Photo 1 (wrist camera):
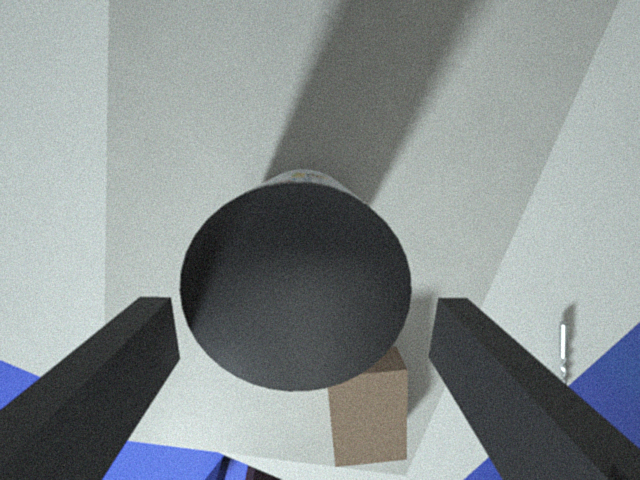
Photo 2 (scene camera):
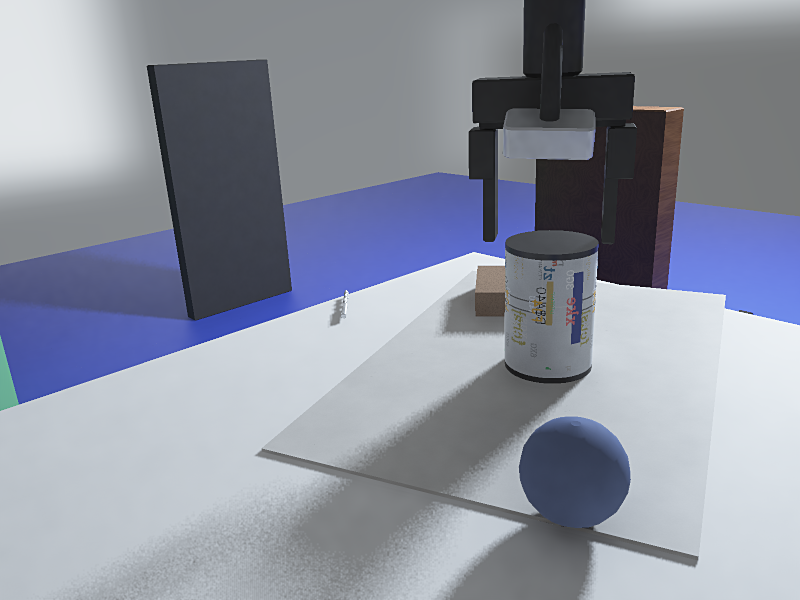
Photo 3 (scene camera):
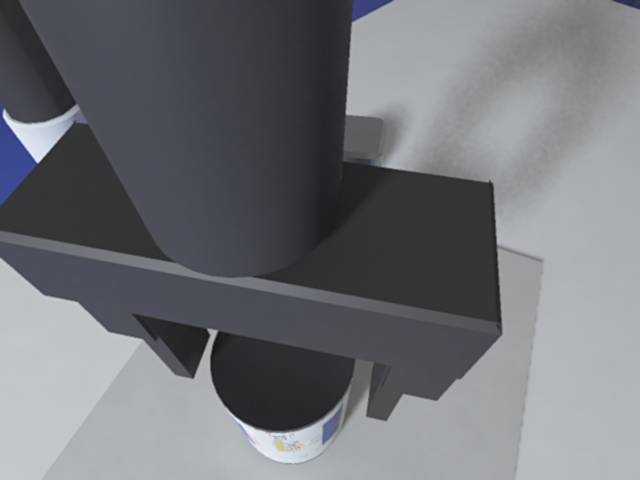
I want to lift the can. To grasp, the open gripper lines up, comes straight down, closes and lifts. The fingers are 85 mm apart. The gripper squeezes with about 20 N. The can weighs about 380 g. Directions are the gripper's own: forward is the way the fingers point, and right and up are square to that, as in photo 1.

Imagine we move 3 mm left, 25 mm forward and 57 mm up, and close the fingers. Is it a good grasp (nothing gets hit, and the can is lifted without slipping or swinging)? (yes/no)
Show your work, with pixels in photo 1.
Open fingertips: (182, 147) and (416, 153)
Their height above the table: 84 mm
Way in: clear.
The fingers overlap it by 26 mm from their tips.
They meet a corner or a slope.
That's too steep for friction to hold.
Answer: no

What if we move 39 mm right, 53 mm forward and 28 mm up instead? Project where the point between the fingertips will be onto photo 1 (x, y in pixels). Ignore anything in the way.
(386, 215)

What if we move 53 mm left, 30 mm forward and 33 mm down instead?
(192, 349)

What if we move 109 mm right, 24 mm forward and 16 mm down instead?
(545, 325)

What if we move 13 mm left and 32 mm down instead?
(270, 401)

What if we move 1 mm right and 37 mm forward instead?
(310, 279)

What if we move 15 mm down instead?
(306, 362)
